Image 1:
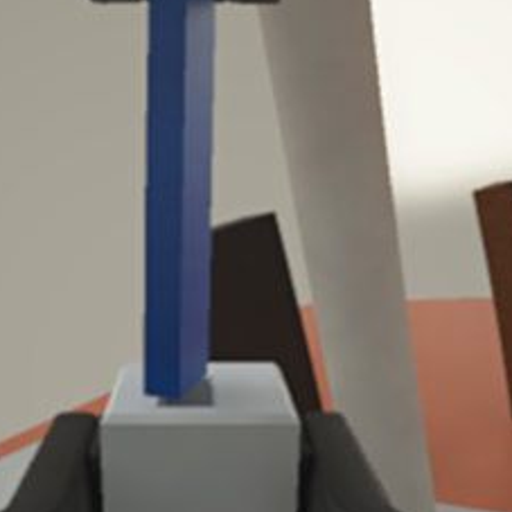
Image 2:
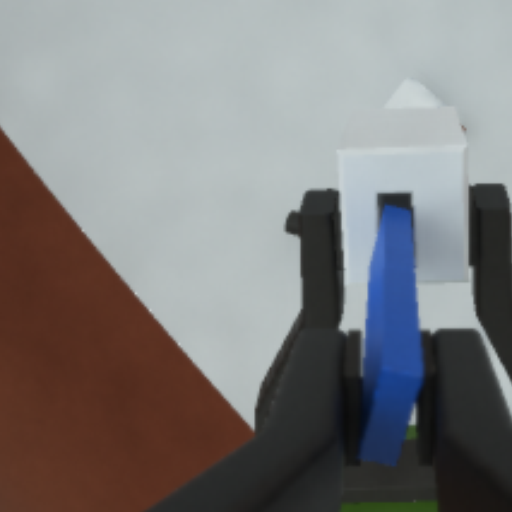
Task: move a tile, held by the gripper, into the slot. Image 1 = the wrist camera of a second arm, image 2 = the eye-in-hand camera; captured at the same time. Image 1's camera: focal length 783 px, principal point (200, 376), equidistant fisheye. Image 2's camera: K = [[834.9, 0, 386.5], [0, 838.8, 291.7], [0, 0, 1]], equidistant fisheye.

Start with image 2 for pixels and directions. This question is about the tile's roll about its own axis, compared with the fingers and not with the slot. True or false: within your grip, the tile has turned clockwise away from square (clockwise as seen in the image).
True
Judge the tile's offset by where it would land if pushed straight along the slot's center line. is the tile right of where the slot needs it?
no
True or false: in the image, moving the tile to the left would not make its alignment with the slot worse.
False
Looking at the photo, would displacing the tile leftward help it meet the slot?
No
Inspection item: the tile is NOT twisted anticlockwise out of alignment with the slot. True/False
True
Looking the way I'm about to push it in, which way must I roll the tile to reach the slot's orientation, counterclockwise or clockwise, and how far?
Counterclockwise, 16°.
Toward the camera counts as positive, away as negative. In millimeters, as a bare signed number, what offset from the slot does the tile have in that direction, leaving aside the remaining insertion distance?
-1.6
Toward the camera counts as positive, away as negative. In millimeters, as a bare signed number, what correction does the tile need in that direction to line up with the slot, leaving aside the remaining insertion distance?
1.6
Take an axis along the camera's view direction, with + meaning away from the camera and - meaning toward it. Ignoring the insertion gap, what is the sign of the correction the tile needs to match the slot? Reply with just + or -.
-
